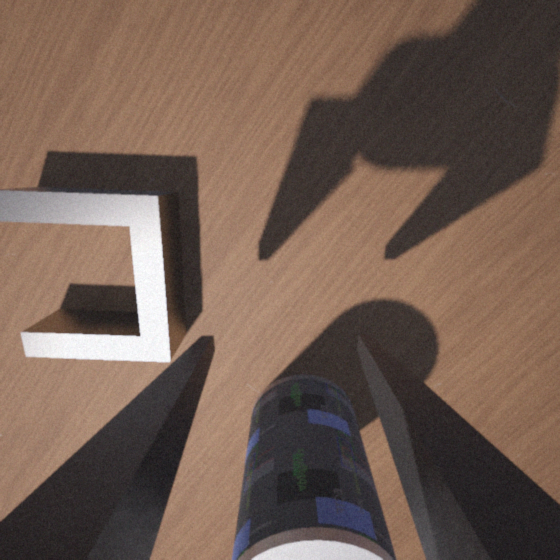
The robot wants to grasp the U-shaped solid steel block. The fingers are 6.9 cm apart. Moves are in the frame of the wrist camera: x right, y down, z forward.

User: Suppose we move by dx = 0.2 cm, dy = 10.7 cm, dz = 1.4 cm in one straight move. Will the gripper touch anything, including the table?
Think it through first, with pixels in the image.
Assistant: Path of the gripper's tip: (285, 342) to (288, 542)
Height above the table: 5.6 cm to 7.6 cm
After 5.6 cm, a finger hits the can at (377, 556).
Answer: Yes.

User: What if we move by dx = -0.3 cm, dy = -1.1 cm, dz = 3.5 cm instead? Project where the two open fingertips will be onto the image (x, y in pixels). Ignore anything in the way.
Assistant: (220, 313) and (338, 312)

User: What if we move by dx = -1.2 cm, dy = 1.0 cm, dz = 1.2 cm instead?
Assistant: (195, 357) and (328, 356)

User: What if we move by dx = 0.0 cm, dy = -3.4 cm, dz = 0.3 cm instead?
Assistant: (215, 272) and (356, 271)

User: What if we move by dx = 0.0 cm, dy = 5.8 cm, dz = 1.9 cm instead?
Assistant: (221, 443) and (349, 444)
